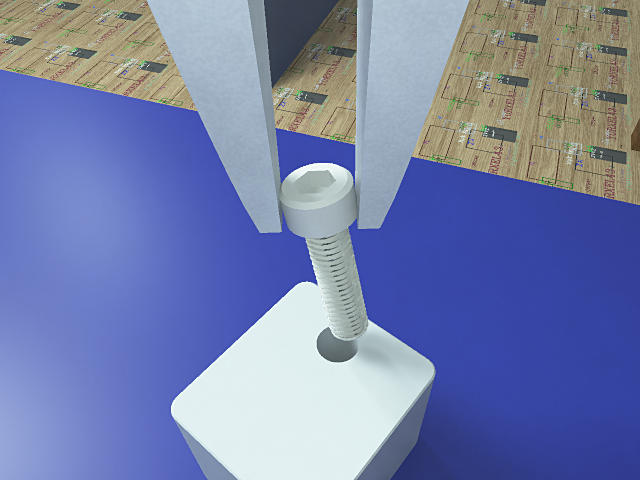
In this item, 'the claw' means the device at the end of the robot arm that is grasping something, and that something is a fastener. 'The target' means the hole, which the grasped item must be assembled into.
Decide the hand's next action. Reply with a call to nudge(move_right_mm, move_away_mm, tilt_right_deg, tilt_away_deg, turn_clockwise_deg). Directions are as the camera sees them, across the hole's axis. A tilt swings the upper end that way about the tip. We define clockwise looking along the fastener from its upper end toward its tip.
nudge(-3.5, -1.4, 10, -8, 0)
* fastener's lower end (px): (349, 326)
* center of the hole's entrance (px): (337, 343)
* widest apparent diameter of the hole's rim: 43 px
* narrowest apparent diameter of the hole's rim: 37 px
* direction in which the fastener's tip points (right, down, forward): [0.19, 0.75, 0.64]
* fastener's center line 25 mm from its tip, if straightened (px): (350, 275)
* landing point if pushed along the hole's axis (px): (349, 339)
